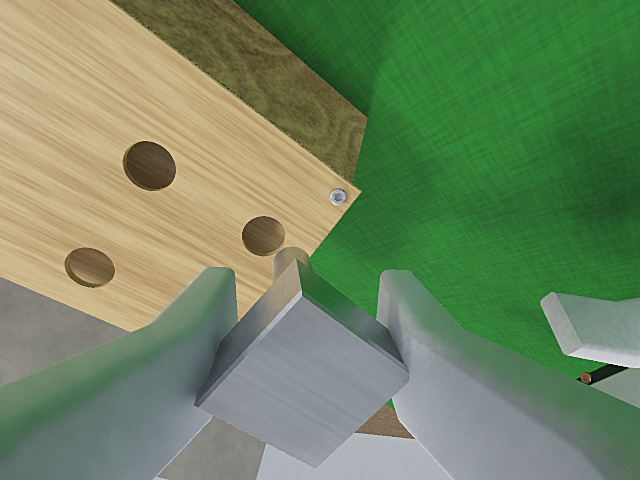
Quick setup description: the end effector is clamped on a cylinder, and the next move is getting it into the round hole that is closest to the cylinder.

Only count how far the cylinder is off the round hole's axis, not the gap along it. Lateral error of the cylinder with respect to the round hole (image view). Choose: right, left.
Right

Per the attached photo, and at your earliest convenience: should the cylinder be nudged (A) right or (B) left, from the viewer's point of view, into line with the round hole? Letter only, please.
B

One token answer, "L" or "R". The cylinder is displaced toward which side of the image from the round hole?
R

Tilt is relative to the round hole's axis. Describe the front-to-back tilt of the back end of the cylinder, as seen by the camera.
Leaning toward the camera

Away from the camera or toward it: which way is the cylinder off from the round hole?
away

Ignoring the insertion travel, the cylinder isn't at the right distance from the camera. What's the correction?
Bring it closer to the camera.
